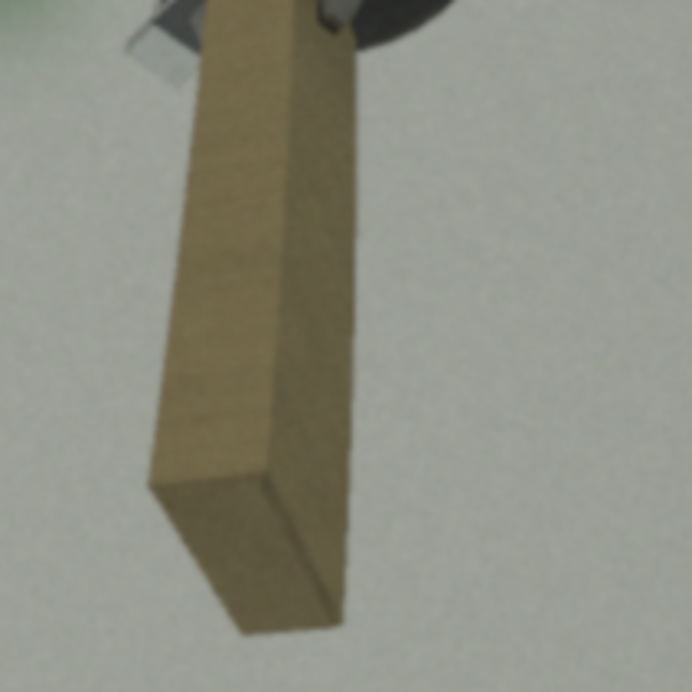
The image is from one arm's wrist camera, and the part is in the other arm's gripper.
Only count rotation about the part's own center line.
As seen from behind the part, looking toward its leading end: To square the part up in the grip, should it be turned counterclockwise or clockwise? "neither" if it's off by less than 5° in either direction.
clockwise

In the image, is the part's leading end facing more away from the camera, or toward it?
toward
